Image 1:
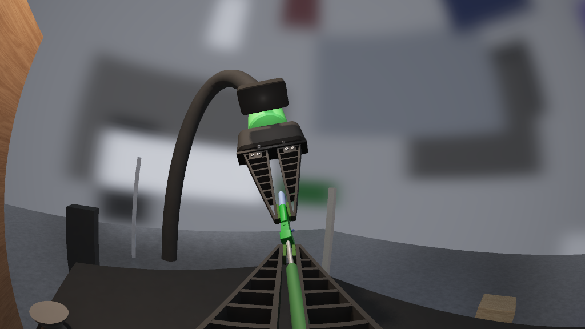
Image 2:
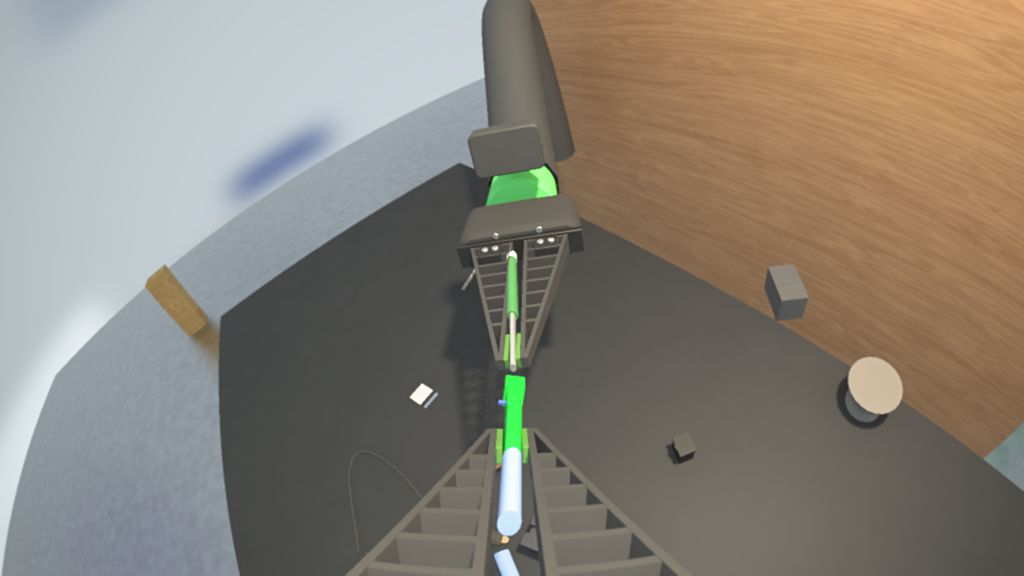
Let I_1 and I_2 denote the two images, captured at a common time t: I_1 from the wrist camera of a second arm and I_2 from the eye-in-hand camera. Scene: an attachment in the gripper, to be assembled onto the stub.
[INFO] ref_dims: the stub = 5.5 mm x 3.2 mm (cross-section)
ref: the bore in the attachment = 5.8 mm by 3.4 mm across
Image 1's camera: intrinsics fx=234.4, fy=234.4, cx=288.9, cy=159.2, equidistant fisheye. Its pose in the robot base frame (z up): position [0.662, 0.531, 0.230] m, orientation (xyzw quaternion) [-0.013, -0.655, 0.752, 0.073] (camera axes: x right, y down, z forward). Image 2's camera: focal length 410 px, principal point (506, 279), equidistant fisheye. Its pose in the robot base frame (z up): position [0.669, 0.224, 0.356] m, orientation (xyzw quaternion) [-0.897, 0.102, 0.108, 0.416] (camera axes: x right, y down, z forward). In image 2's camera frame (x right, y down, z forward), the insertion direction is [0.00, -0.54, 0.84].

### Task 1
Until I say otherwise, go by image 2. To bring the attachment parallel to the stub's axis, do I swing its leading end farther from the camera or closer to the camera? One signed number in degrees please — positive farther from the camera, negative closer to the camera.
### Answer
-16.4

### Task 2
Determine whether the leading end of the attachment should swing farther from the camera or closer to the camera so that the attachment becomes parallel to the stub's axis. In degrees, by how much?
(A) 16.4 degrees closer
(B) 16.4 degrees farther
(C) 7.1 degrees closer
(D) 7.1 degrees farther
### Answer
A

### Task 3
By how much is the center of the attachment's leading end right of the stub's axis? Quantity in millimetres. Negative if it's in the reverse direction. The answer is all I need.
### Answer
0.3

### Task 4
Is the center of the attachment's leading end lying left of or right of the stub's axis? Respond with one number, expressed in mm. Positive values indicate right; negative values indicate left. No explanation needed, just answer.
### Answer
0.3

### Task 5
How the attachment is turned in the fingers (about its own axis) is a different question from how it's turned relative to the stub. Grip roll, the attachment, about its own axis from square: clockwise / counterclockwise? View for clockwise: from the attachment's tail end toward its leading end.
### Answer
clockwise

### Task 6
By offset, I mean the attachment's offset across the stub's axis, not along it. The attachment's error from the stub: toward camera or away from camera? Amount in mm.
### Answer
Away from camera, 3.2 mm.

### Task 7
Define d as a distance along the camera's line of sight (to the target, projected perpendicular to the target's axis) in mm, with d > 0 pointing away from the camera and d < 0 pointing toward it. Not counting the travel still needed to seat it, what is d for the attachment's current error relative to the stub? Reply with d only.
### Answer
3.2

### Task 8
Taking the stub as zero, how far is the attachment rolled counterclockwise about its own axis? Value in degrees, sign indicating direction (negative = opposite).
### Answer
-17.7

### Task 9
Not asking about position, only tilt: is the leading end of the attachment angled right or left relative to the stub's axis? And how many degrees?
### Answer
1.4 degrees right

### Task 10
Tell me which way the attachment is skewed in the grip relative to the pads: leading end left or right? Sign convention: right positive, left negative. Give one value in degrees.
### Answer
1.9
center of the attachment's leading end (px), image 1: (287, 243)
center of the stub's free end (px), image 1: (288, 243)
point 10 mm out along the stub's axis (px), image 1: (287, 239)
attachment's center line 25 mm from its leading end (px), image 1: (285, 226)
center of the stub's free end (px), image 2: (513, 367)
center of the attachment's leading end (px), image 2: (514, 385)
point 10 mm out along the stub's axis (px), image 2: (513, 382)
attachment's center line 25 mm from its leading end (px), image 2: (513, 414)
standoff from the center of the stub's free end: 9.8 mm
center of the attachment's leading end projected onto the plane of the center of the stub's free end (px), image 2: (513, 372)
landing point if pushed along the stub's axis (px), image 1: (288, 247)
